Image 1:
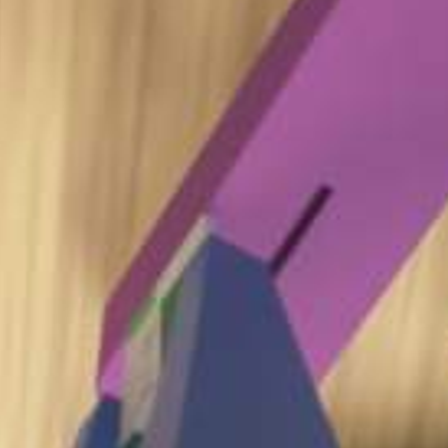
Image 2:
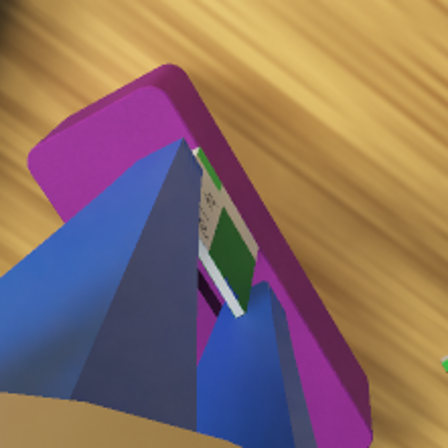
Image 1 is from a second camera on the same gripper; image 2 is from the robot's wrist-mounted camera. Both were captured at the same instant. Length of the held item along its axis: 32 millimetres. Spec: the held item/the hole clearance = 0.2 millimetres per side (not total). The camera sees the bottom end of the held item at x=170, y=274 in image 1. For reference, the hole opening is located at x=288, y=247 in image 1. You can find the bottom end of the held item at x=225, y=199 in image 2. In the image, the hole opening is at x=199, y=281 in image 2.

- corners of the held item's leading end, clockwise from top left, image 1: x=204, y=212, x=215, y=218, x=139, y=333, x=127, y=328
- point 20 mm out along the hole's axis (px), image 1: x=299, y=313
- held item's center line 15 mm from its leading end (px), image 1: x=170, y=323
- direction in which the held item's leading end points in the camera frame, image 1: [-0.01, -0.35, 0.94]
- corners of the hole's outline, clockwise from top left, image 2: x=164, y=235, x=174, y=230, x=234, y=325, x=224, y=329
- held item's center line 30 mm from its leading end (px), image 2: x=208, y=255
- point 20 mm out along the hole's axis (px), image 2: x=186, y=323
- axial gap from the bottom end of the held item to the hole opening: 0.0 cm
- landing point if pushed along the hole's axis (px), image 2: x=225, y=199
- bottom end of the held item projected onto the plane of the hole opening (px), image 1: x=170, y=273
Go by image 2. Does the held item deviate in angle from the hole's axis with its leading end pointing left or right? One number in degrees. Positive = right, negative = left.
0
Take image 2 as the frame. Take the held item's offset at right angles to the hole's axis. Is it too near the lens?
Yes
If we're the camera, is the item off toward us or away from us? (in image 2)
toward us
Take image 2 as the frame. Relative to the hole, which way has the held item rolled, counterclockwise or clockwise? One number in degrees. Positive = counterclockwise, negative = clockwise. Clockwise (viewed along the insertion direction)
-1
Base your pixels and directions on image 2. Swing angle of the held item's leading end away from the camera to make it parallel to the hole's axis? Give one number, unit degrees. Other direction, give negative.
0
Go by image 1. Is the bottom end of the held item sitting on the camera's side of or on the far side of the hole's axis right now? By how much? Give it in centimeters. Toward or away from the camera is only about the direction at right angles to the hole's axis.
far side, 0.3 cm
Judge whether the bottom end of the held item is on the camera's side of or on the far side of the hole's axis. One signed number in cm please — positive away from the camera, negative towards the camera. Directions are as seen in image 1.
0.3
